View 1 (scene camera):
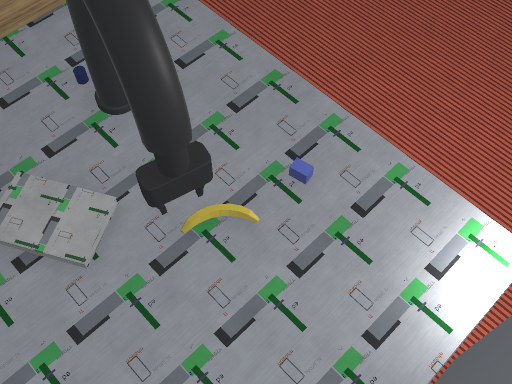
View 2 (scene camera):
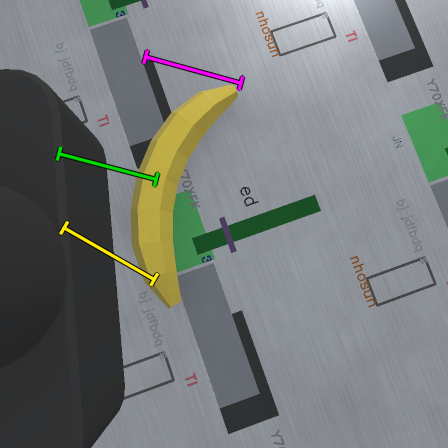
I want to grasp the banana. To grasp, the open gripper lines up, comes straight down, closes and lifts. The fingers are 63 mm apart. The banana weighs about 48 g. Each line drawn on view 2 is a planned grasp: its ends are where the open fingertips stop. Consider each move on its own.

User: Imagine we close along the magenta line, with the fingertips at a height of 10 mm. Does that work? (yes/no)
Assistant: no

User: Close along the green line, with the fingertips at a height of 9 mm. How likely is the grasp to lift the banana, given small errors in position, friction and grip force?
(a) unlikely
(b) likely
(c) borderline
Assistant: a
